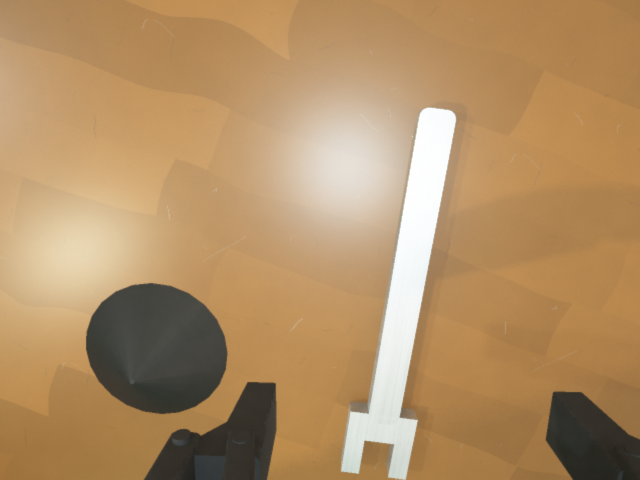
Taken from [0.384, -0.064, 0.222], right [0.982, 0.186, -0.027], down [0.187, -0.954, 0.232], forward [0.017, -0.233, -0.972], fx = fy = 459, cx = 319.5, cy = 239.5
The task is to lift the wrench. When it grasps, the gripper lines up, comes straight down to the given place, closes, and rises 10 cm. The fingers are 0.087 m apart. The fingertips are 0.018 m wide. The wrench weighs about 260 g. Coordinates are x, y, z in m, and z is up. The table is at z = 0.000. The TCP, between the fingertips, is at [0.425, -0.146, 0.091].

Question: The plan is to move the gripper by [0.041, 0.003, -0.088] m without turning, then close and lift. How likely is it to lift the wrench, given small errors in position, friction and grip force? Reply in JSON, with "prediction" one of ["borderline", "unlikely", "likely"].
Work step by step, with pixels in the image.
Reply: Open fingertips: [376, 314] and [549, 319]
Their height above the table: 0.003 m
Way in: clear.
The fingers overlap it by 0.006 m from their tips.
Width at the pads: 0.015 m
Once gripped, the pads press on it head-on.
Weight: about 260 g
Center of mass: [398, 323], 0.004 m horizontally from the middle of where it's gripped
The pads can hold that.
Answer: {"prediction": "likely"}
